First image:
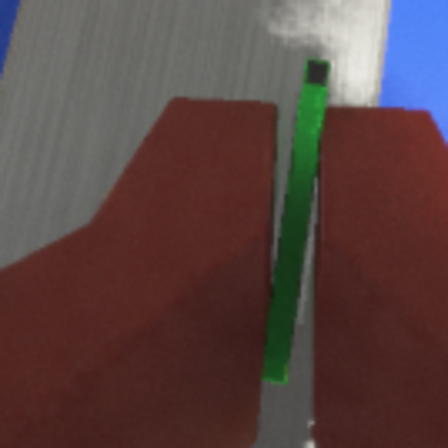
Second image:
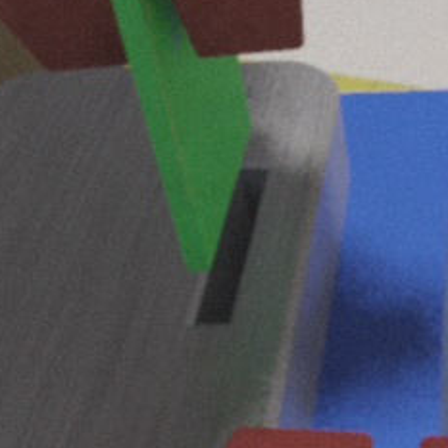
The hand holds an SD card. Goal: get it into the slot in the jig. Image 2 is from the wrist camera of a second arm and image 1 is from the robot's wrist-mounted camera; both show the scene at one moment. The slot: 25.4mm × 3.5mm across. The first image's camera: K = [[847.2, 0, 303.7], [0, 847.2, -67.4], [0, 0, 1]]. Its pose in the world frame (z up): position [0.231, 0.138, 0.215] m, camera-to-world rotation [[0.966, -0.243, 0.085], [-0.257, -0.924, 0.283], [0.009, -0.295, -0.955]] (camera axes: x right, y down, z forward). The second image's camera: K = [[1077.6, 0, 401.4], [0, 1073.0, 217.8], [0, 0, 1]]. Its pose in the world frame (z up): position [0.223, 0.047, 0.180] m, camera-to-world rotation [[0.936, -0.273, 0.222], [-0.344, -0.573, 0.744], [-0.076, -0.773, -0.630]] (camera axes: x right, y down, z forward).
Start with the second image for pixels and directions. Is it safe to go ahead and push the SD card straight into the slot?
Yes. It's lined up and straight, so push it straight in.

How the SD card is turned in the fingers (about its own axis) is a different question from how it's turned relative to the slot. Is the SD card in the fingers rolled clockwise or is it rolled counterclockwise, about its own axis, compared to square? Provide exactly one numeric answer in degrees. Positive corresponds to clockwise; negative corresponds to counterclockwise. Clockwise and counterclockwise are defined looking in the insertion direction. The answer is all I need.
+5.9
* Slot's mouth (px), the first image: (298, 202)
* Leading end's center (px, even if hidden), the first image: (298, 207)
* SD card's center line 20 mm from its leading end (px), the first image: (297, 209)
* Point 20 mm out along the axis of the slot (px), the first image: (299, 204)
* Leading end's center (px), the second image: (222, 193)
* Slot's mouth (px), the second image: (233, 235)
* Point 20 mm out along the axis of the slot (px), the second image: (196, 73)
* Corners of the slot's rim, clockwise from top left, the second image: (238, 164), (268, 163), (228, 319), (192, 320)
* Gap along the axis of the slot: 0.60 cm
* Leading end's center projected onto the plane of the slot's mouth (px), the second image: (233, 238)
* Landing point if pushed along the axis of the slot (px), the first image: (298, 206)
